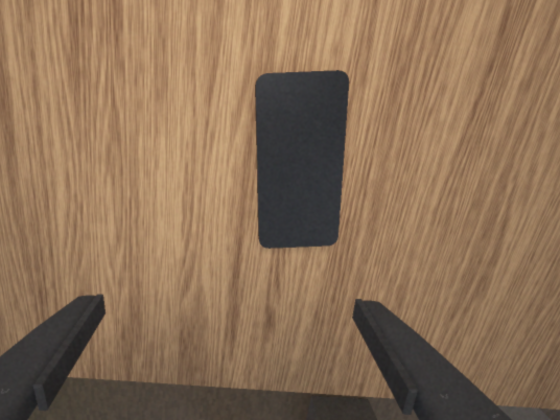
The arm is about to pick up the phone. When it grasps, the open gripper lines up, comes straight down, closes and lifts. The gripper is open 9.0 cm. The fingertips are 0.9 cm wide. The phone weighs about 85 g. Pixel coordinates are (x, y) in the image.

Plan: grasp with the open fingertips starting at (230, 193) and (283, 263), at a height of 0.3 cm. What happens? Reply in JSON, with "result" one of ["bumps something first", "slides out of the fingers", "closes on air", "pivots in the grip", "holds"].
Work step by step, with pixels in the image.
Way in: clear.
The fingers overlap it by 0.6 cm from their tips.
They meet a corner or a slope.
That's too steep for friction to hold.
Answer: {"result": "slides out of the fingers"}
